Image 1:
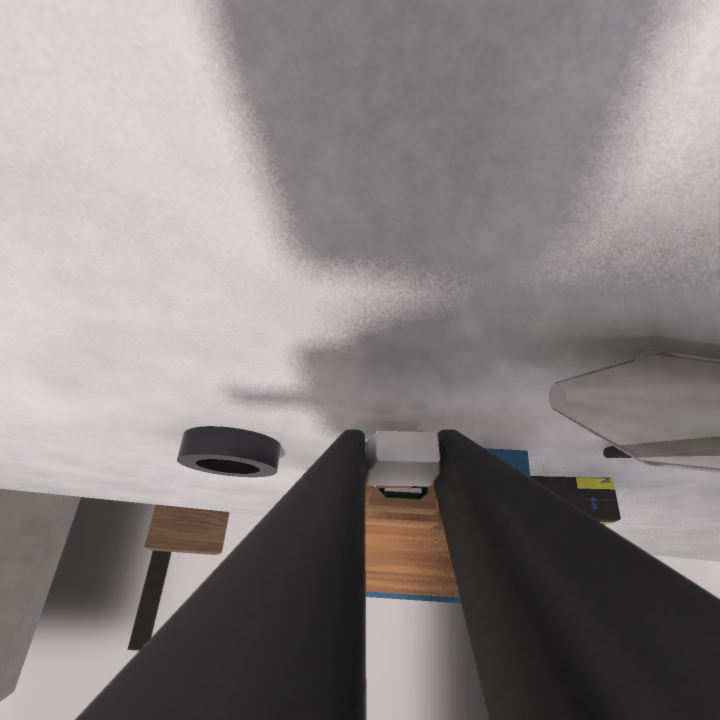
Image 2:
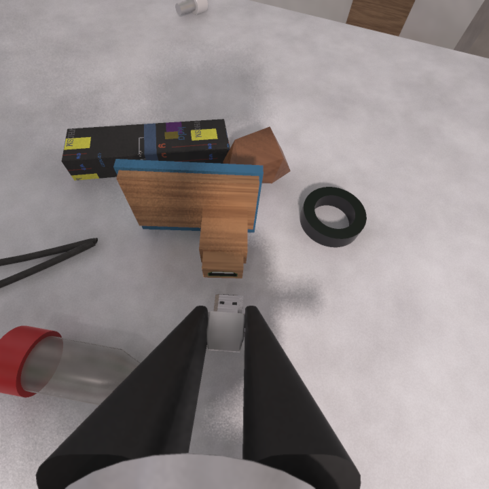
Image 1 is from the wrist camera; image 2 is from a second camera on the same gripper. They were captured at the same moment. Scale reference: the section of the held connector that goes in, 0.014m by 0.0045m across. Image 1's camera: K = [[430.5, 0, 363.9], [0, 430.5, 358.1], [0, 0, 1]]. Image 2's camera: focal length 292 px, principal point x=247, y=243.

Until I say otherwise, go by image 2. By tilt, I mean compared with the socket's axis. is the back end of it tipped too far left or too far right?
left

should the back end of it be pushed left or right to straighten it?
right

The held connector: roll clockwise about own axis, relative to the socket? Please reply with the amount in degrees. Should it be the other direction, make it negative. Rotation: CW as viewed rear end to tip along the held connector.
-3

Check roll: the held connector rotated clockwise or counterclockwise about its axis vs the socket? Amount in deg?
Counterclockwise, 3°

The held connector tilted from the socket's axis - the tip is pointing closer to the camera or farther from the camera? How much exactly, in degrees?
Closer, 6°

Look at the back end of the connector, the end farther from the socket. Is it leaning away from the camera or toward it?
Away
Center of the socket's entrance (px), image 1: x=403, y=489
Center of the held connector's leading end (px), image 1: x=393, y=480
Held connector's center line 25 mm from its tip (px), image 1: x=407, y=447
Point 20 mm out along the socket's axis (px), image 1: x=409, y=475
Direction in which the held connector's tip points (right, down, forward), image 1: [-0.07, 0.54, 0.84]
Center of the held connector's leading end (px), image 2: x=229, y=295
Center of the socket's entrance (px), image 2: x=222, y=274
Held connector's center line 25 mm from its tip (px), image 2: x=224, y=348
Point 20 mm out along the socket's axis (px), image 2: x=220, y=312
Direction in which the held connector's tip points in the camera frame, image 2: [0.07, -0.91, 0.40]
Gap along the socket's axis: 11.5 mm
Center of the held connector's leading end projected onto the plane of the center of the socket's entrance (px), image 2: x=230, y=274
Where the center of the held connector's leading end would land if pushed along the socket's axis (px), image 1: x=390, y=487

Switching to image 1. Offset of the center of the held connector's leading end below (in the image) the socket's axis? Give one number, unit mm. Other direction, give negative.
-0.4
